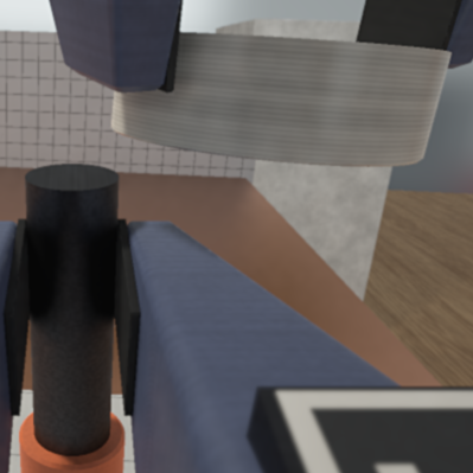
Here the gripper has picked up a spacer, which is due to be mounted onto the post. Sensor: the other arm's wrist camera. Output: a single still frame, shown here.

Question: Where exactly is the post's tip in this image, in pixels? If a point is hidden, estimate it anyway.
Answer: (72, 176)
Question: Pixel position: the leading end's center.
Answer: (257, 139)
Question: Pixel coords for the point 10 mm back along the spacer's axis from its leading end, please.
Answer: (269, 71)
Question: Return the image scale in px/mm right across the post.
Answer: 6.9
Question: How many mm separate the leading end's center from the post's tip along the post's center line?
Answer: 2.8 mm
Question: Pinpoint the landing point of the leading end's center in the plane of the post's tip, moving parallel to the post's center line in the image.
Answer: (255, 156)
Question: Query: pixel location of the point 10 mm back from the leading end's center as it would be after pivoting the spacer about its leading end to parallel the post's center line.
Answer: (266, 72)
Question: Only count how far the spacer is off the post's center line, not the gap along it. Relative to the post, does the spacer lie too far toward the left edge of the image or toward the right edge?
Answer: It lies too far toward the right edge.
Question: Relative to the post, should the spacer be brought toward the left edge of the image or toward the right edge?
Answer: It should be brought toward the left edge.
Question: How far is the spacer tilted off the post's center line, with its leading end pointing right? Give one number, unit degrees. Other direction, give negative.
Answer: -3.0
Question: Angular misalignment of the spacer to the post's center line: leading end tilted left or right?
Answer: Left
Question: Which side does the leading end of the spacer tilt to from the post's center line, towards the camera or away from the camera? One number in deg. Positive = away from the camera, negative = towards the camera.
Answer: -5.9
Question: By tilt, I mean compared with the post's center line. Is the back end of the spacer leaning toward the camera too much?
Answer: No
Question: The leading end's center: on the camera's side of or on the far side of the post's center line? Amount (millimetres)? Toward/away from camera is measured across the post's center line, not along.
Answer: 15.3 mm to the far side
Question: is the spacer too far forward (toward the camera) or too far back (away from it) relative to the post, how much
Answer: too far back, 15.3 mm
